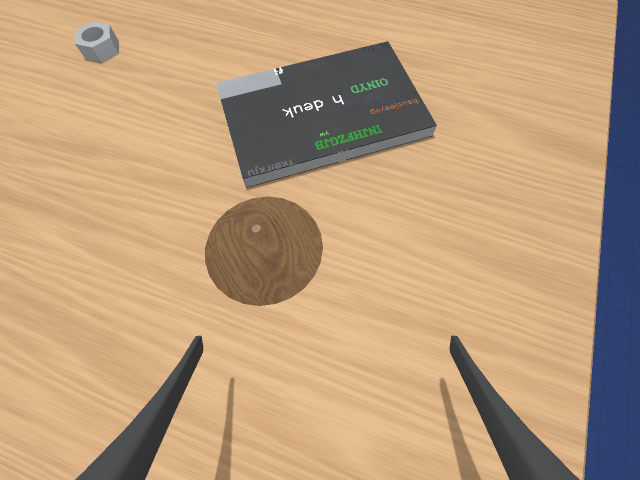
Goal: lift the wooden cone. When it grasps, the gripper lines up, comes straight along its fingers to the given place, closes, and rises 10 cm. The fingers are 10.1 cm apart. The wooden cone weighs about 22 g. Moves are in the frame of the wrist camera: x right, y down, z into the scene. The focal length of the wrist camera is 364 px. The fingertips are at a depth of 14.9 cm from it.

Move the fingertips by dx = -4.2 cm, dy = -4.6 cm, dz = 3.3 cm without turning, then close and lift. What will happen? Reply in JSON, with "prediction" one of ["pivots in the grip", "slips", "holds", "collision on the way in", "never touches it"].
{"prediction": "never touches it"}

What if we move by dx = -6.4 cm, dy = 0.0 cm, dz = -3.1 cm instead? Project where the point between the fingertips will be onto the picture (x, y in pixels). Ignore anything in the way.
(130, 369)

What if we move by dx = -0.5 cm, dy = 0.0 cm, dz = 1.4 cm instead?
(313, 333)

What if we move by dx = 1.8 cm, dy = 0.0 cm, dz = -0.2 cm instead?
(371, 344)

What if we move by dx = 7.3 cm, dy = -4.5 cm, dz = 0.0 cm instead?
(505, 232)

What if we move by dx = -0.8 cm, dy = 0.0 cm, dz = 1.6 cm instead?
(307, 332)

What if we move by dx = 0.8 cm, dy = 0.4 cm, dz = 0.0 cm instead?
(345, 351)

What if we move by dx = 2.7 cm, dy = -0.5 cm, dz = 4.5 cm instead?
(374, 309)
